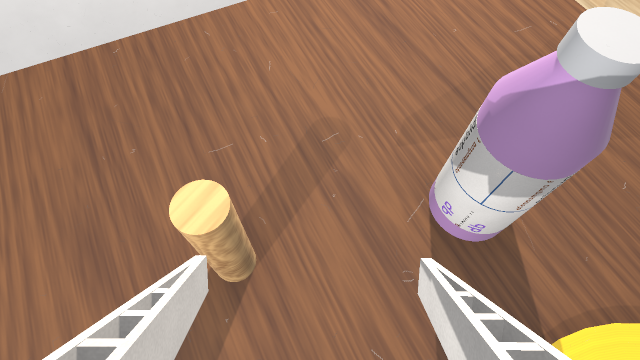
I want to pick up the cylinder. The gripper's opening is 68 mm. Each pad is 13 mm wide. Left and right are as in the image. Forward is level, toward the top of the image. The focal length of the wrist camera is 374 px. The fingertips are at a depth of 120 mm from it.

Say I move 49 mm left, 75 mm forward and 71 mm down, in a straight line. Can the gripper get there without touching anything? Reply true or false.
false
